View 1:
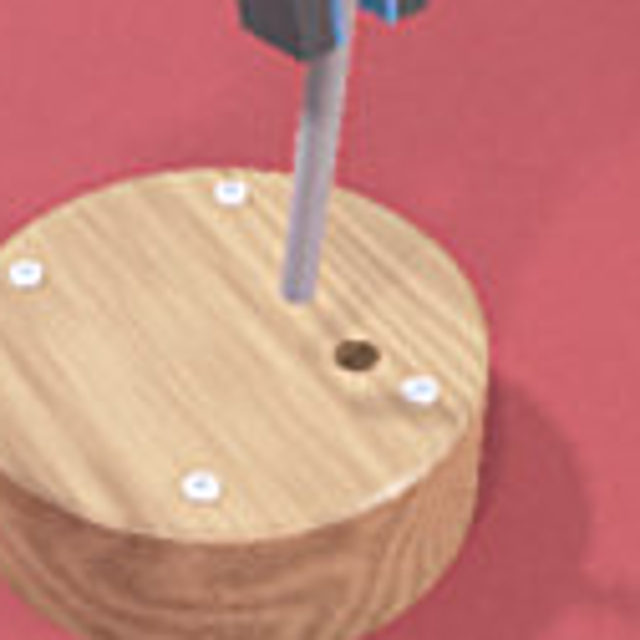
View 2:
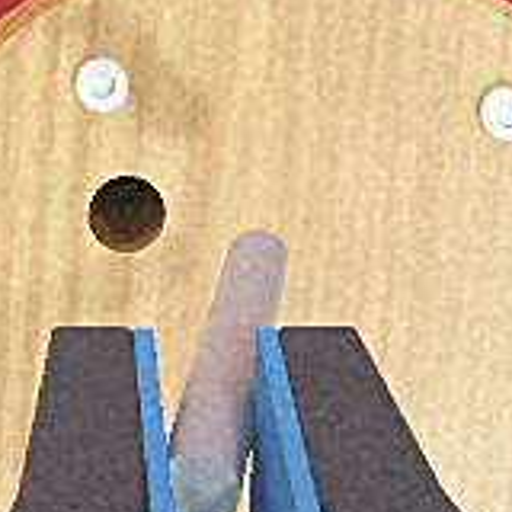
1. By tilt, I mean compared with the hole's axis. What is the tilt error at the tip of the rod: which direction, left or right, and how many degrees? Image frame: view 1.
Left, 5°

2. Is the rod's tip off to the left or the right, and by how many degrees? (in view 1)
The left, 5°

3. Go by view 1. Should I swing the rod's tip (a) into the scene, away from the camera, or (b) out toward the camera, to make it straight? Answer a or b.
a

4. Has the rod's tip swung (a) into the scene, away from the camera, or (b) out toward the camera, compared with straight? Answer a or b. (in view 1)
b

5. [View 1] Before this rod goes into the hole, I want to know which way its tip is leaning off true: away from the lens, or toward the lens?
Toward the lens

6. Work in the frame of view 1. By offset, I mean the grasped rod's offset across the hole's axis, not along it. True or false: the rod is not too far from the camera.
True

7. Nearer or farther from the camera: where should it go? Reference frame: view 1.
farther

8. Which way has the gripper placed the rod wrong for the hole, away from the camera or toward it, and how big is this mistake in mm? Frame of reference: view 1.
Toward the camera, 5.4 mm.

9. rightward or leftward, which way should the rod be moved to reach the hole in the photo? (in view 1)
rightward

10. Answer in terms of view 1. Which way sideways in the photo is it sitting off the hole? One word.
left
